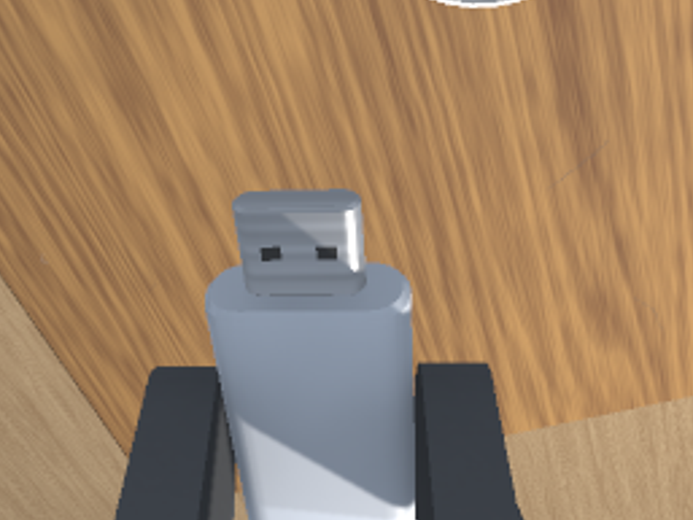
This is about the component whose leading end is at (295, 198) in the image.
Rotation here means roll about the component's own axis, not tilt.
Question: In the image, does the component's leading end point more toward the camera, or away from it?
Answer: toward
